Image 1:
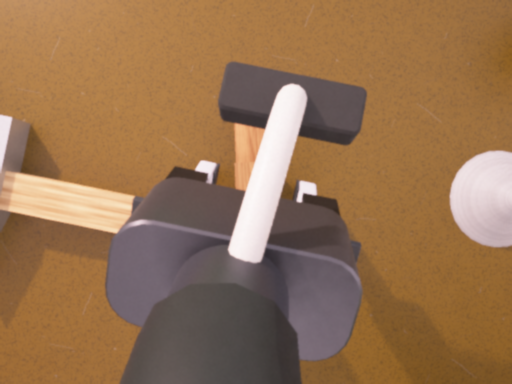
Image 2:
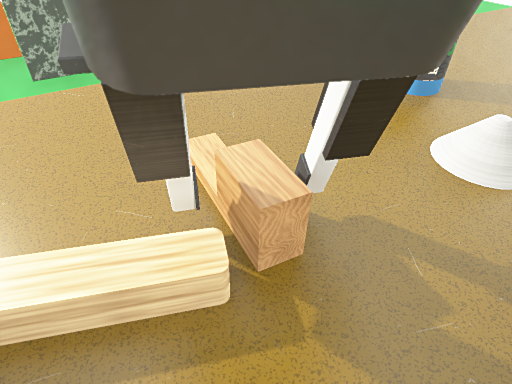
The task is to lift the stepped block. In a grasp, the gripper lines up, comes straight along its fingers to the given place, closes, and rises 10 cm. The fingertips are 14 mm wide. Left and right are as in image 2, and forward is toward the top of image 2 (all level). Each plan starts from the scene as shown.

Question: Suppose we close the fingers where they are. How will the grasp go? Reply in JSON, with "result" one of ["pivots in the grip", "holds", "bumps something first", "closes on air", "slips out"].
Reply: {"result": "holds"}

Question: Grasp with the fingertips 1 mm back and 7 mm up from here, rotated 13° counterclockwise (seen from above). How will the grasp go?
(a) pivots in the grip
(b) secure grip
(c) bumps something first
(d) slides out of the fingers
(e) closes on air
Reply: b

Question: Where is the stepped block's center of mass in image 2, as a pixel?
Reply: (246, 192)
